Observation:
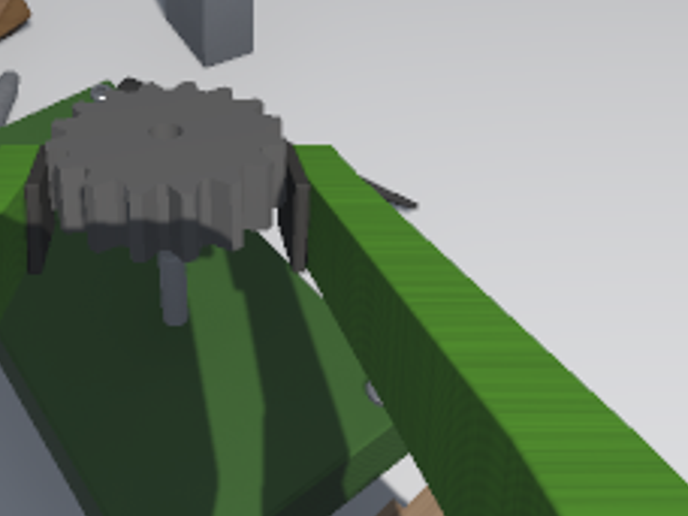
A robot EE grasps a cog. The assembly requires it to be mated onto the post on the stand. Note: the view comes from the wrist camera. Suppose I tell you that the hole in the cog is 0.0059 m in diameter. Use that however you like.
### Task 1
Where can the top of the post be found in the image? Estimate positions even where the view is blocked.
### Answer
(171, 249)
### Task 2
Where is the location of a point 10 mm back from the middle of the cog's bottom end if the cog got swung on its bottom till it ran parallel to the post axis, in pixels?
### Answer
(165, 152)
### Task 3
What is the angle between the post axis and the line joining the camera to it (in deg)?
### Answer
39 deg
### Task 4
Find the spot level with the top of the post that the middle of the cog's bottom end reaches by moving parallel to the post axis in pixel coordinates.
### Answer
(171, 250)
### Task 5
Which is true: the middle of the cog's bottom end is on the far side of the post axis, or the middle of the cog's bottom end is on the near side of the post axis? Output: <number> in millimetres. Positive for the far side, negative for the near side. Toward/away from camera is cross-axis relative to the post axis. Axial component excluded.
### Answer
-0.3
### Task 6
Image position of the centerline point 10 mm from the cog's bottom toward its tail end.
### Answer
(165, 142)
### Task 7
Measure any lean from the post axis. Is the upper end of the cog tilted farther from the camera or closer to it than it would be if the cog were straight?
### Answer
farther
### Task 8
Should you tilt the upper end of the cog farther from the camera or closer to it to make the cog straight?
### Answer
closer
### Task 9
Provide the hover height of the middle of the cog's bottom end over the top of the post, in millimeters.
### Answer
16.1 mm
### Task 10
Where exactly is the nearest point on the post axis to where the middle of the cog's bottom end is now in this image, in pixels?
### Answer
(167, 191)
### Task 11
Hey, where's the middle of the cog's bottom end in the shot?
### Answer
(167, 192)
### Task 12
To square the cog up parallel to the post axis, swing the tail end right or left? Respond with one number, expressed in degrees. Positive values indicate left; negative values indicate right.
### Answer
+1
